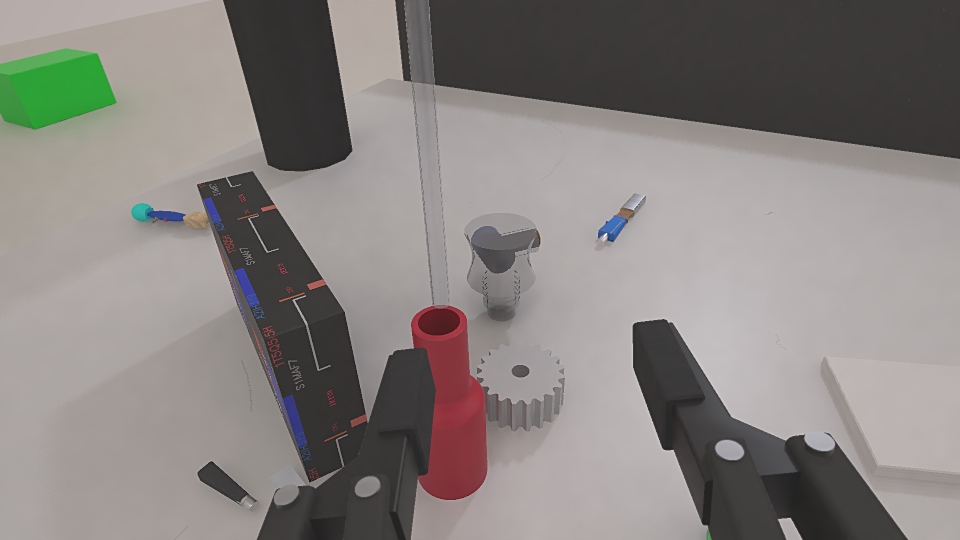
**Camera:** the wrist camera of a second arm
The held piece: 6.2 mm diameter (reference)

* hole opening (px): [439, 321]
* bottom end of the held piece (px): [441, 302]
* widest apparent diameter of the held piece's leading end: 18 px
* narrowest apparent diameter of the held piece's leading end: 11 px
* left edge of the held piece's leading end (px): [432, 303]
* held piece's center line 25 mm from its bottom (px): [436, 240]
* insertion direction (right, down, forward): [0.03, 0.82, 0.57]
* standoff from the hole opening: 7.6 mm
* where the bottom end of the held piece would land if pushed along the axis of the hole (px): [442, 319]
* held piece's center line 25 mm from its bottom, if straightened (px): [435, 241]

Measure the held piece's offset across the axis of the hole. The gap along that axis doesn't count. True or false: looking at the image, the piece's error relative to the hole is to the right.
True

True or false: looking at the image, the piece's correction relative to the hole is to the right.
False

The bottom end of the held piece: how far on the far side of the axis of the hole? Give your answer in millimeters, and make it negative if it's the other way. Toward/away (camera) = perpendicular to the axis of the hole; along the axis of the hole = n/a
+0.7
